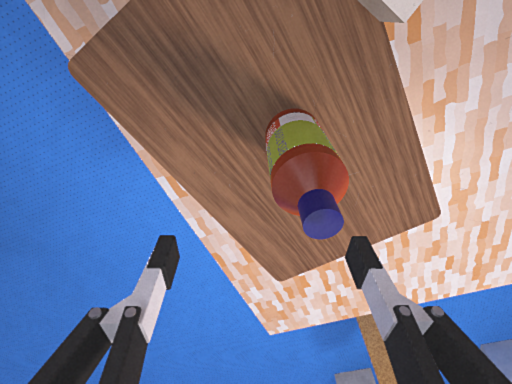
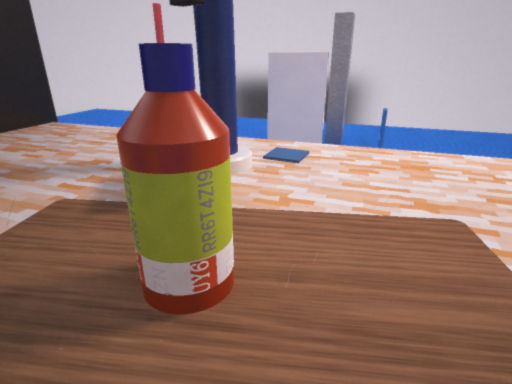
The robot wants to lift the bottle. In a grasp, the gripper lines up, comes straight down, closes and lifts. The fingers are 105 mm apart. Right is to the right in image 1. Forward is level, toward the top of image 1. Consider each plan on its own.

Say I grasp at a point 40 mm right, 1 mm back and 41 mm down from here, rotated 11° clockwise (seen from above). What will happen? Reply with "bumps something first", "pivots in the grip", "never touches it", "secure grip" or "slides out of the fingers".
secure grip

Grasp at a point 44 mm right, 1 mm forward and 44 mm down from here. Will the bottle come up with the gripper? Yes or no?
Yes

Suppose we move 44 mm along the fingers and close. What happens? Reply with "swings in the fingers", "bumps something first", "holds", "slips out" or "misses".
bumps something first

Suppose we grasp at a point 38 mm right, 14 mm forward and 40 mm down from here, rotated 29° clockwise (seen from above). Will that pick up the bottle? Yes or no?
Yes

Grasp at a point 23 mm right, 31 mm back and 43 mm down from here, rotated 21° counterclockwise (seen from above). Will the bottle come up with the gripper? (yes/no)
no

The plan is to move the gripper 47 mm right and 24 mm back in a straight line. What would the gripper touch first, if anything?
Nothing
